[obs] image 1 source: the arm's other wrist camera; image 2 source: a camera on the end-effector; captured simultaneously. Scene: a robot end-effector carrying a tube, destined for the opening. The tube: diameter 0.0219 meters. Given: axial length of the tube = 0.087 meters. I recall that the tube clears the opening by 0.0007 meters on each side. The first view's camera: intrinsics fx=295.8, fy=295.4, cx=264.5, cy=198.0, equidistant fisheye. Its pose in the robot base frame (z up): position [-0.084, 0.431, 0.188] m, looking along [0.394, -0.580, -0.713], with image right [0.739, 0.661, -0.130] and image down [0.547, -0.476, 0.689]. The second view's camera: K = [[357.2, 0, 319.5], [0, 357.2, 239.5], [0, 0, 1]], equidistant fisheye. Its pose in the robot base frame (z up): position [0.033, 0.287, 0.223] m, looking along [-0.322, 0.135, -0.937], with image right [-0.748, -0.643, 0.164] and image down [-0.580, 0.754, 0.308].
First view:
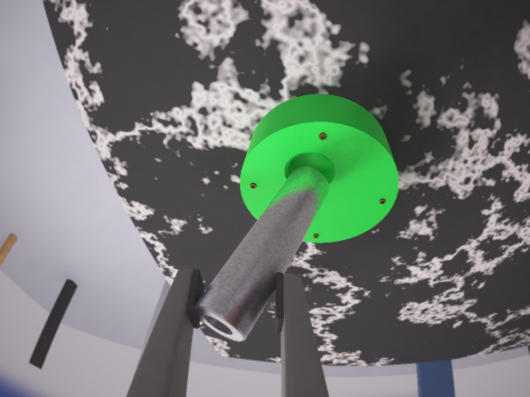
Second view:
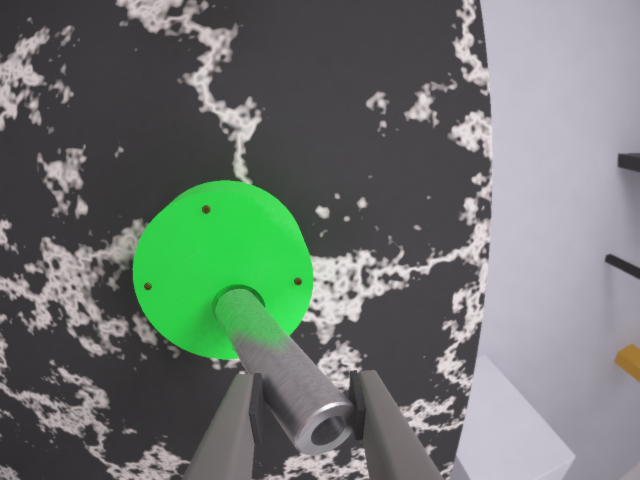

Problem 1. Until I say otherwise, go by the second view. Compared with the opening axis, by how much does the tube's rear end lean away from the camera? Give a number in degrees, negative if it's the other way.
-4
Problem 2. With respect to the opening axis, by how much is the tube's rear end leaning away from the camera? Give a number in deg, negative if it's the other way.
-4
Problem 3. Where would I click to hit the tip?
(237, 309)
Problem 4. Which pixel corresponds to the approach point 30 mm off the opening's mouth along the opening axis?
(236, 342)
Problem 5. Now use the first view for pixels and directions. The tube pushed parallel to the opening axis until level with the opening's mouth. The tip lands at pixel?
(309, 176)
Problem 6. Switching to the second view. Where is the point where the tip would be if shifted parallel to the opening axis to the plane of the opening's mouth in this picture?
(237, 303)
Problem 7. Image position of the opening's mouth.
(238, 308)
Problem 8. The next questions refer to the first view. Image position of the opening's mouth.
(309, 172)
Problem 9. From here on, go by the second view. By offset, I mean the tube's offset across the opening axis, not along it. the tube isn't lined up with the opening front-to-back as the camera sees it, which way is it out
forward, toward the camera
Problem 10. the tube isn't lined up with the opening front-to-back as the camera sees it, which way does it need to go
back, away from the camera
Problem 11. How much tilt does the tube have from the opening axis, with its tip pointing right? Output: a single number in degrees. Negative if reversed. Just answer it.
-20
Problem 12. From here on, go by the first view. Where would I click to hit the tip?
(309, 184)
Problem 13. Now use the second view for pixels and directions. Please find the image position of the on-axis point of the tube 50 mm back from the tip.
(278, 367)
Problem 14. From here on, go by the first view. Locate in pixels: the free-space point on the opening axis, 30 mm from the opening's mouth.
(308, 213)
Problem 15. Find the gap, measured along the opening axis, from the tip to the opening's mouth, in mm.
6.1 mm
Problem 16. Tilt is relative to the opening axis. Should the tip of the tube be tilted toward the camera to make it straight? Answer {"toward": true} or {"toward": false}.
{"toward": true}
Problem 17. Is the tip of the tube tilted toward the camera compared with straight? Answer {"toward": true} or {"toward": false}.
{"toward": false}
